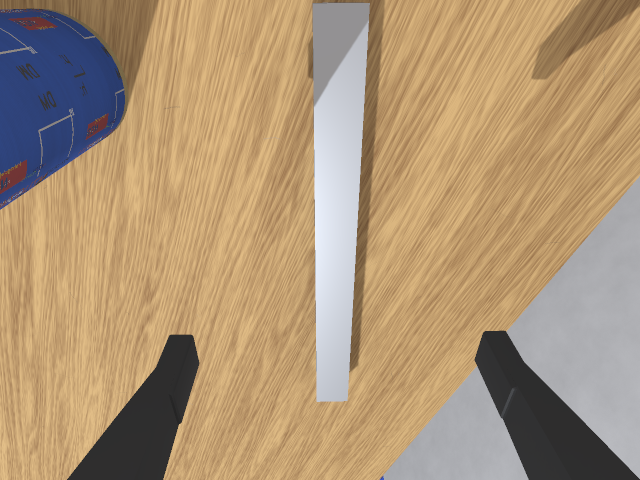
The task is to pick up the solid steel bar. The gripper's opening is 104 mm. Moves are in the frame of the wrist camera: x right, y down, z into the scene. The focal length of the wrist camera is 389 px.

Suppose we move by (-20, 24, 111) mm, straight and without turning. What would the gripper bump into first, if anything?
Nothing

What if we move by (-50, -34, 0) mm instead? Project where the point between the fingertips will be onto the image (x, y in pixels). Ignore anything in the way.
(201, 256)

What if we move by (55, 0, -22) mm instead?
(517, 366)
